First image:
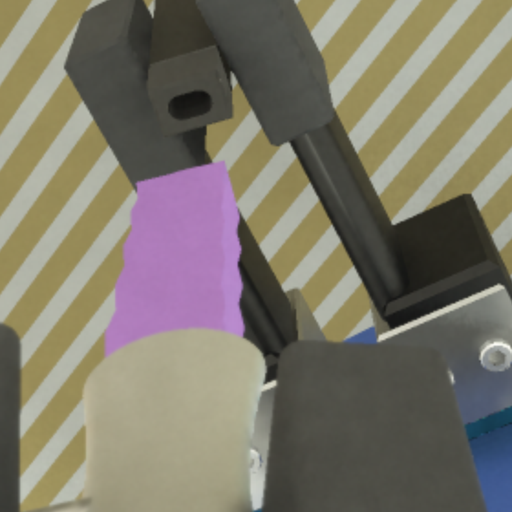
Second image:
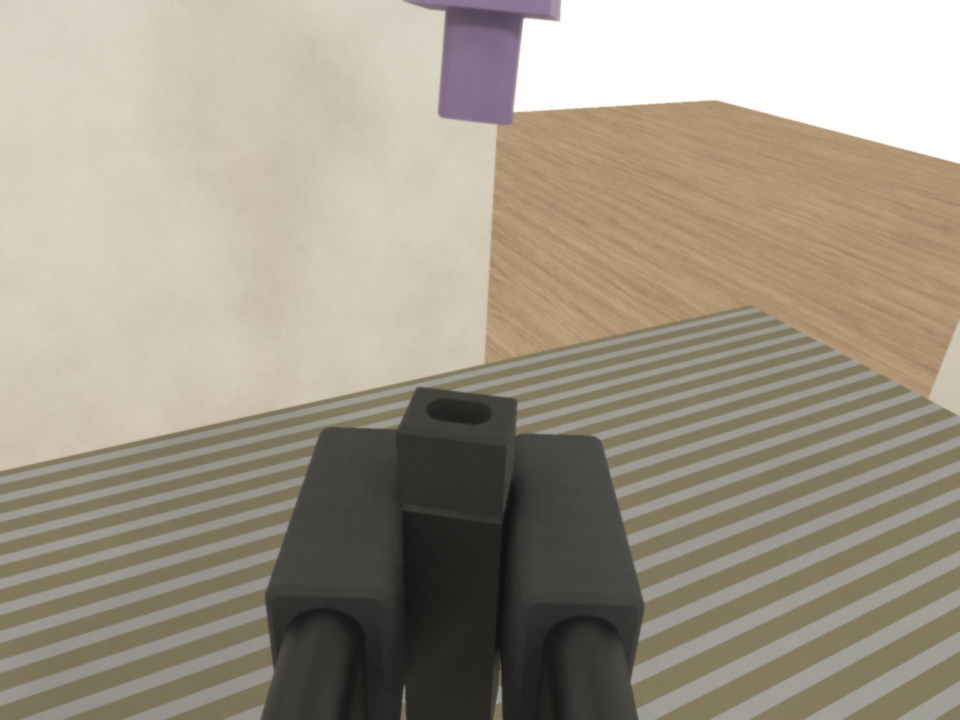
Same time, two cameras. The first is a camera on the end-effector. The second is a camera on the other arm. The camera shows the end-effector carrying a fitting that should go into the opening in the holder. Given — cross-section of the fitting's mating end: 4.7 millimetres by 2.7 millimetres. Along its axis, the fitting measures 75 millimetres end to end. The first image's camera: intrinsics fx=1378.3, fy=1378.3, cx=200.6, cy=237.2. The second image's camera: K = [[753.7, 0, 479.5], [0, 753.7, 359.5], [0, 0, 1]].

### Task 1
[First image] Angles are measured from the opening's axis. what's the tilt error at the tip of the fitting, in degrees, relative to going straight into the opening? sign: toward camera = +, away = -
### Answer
-10°

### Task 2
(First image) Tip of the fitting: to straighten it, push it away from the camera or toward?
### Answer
Toward

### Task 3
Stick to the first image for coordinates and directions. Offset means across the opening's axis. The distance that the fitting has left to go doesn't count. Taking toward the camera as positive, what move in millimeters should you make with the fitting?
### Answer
-1 mm

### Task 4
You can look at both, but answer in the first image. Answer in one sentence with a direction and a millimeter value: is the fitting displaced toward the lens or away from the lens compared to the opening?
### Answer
It is displaced 1 mm toward the lens.

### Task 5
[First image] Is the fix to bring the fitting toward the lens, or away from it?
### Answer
Away from the lens, 1 mm.

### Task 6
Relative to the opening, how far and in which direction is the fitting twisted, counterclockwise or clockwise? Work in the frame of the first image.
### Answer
It's twisted 2° clockwise.

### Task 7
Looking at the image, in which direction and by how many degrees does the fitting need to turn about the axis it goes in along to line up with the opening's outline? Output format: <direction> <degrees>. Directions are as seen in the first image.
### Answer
counterclockwise 2
